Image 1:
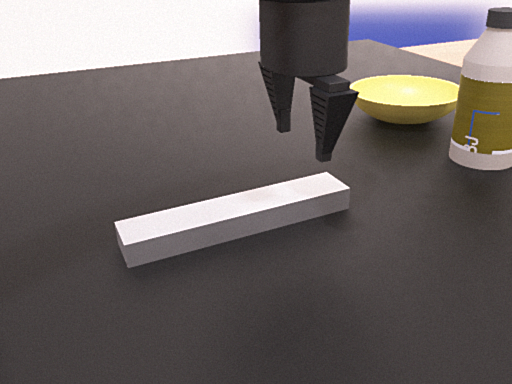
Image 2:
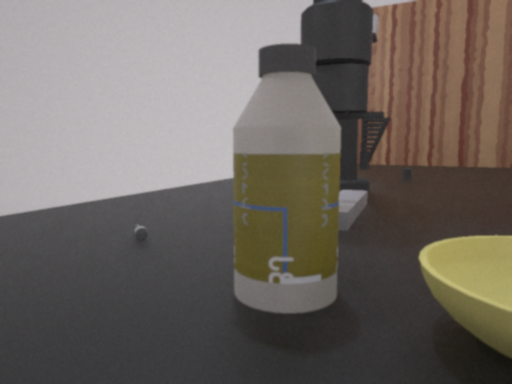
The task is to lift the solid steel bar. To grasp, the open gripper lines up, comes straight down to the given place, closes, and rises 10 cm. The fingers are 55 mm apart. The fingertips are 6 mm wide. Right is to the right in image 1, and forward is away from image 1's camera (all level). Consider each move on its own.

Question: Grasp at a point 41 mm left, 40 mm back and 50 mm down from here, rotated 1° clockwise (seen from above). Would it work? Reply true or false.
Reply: false

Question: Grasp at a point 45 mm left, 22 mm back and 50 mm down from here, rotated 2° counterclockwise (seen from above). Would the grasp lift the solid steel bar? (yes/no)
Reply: yes

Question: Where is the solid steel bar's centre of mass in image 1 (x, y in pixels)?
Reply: (238, 214)

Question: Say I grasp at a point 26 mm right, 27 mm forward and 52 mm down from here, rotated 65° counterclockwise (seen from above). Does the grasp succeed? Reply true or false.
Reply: false

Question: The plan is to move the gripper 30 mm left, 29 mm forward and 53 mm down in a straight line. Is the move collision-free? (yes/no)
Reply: no

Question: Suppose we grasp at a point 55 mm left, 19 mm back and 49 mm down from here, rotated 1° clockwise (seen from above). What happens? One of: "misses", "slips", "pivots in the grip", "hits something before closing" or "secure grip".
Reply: secure grip

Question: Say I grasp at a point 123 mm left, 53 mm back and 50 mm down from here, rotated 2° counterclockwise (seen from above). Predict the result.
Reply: It swings in the fingers, since they grip too far from its center of mass.

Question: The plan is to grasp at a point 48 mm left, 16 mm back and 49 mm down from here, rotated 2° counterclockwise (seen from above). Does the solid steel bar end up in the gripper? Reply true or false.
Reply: true

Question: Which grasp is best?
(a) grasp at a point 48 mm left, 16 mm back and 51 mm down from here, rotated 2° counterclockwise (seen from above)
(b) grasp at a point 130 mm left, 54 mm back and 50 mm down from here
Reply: (a)

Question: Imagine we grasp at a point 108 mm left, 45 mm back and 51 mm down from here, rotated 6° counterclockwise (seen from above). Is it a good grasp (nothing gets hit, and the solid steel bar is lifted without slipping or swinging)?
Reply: No
